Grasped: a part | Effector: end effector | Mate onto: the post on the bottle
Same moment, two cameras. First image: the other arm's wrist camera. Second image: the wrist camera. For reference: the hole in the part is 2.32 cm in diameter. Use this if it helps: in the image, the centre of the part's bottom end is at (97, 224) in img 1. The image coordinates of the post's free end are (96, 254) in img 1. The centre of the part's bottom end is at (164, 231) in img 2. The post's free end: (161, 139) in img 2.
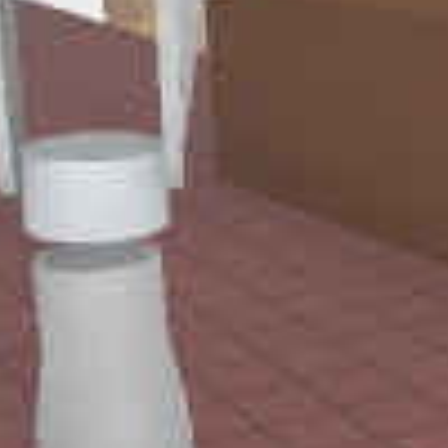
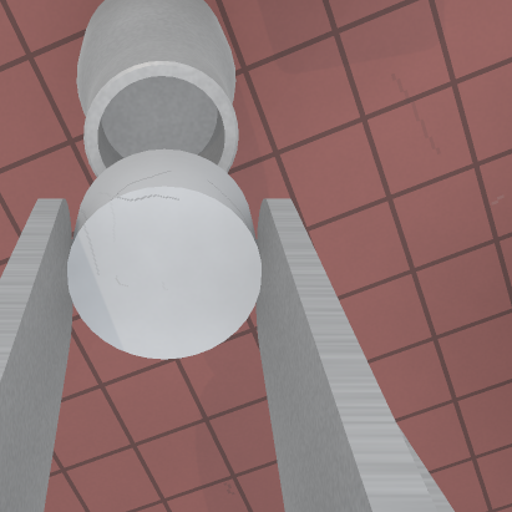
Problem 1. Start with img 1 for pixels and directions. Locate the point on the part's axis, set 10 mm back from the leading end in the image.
(94, 171)
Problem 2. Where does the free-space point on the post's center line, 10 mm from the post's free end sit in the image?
(90, 198)
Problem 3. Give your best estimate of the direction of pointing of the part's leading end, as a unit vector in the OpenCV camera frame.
[0.02, 0.93, 0.38]
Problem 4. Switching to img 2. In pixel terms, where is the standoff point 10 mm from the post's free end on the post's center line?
(163, 162)
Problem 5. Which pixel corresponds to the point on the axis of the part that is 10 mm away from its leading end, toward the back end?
(164, 261)
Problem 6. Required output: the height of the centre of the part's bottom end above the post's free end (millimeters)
1.4
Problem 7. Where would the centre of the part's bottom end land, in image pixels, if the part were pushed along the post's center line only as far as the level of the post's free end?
(164, 228)
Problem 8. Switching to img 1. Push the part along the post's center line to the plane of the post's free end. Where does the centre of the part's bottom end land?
(98, 232)
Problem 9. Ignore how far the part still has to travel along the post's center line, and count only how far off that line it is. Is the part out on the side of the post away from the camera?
Yes
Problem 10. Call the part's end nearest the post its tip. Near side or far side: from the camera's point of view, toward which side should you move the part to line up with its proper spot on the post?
Near side
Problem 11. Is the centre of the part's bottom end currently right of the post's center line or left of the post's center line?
Right
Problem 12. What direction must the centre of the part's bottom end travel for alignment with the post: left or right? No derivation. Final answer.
Left
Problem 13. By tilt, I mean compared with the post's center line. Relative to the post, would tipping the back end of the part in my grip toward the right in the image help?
No
